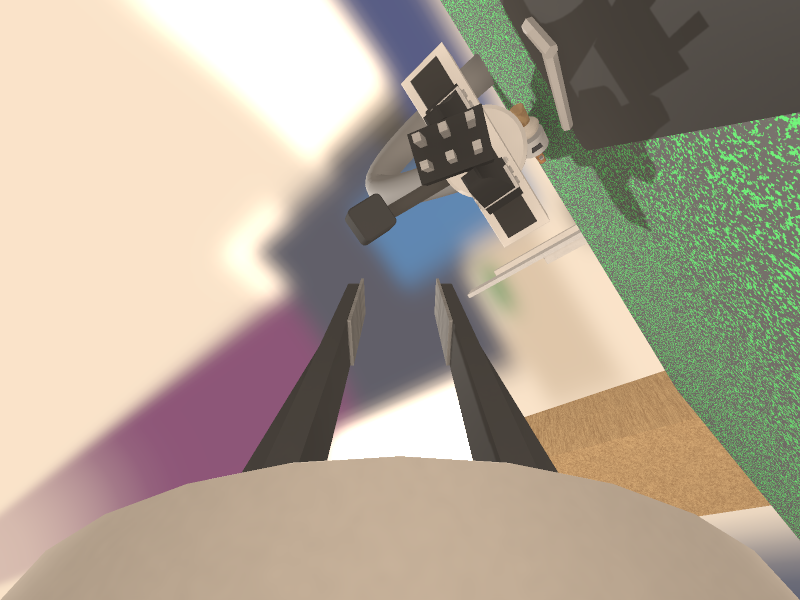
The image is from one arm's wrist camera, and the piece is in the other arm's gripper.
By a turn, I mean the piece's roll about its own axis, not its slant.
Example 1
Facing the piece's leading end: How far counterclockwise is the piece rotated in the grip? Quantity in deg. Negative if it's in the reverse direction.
-17.2
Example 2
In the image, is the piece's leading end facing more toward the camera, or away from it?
Toward
